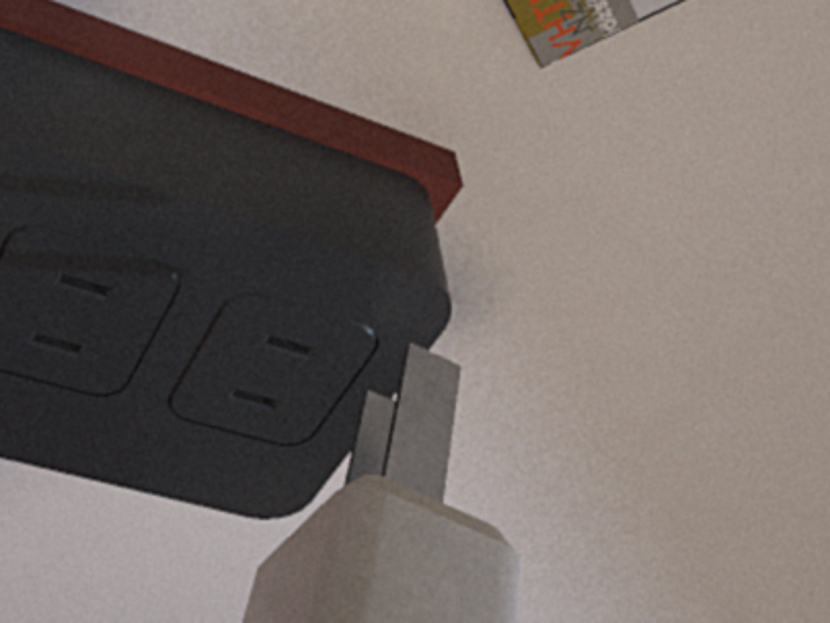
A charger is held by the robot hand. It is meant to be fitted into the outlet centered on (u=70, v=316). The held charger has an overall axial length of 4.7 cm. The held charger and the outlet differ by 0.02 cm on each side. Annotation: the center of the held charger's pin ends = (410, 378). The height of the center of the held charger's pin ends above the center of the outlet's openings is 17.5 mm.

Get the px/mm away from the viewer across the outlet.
5.0
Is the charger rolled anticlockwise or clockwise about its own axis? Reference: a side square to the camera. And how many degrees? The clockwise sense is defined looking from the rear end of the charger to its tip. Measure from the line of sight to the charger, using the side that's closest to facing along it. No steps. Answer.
clockwise, 18°
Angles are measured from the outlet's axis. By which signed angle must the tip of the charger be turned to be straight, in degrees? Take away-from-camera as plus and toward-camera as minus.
+10°
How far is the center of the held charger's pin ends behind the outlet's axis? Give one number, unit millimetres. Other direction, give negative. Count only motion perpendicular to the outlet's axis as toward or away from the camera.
-13.9
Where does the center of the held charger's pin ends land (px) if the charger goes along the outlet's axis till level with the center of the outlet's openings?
(396, 266)
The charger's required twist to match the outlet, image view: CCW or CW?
CW
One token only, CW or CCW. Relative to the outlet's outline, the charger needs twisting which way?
CW
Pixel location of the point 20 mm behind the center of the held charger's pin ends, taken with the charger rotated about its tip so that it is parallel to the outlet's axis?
(434, 559)
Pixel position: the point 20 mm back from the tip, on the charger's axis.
(376, 566)
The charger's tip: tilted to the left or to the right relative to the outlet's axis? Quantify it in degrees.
right, 15°
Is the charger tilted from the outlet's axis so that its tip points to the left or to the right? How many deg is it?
right, 15°
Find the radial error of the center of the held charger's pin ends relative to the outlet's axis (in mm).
46.0 mm
